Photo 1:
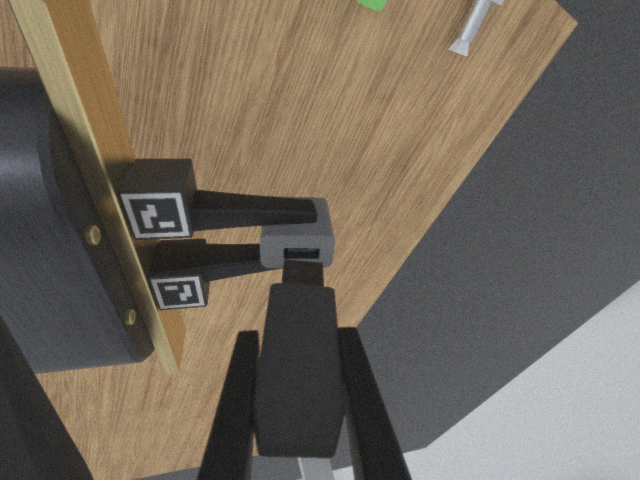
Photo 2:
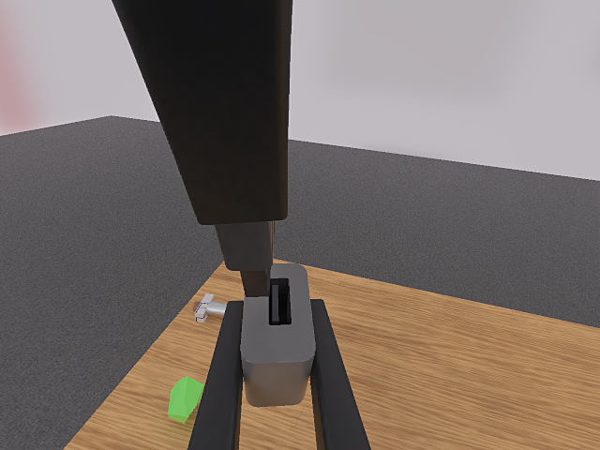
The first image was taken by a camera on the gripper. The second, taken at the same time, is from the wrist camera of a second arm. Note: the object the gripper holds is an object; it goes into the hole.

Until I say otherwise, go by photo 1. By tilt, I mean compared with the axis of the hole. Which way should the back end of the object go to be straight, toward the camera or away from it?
Away from the camera, by 5°.
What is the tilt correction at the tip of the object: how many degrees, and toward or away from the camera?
5° toward the camera
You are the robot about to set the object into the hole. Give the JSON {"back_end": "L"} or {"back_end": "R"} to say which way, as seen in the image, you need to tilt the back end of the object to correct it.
{"back_end": "R"}
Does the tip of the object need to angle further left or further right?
Further left
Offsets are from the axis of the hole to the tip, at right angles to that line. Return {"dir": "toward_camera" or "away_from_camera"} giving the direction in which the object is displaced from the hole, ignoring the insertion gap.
{"dir": "toward_camera"}
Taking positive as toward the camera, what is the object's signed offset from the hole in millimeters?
+4.4 mm
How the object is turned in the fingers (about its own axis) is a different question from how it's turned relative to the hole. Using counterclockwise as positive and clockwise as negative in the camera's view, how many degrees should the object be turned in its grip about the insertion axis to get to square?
+4°
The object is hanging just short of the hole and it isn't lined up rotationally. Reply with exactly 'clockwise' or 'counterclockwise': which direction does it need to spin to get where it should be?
counterclockwise
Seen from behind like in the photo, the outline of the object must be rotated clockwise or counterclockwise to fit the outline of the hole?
counterclockwise
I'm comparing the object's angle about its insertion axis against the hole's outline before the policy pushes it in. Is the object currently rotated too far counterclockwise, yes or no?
No.
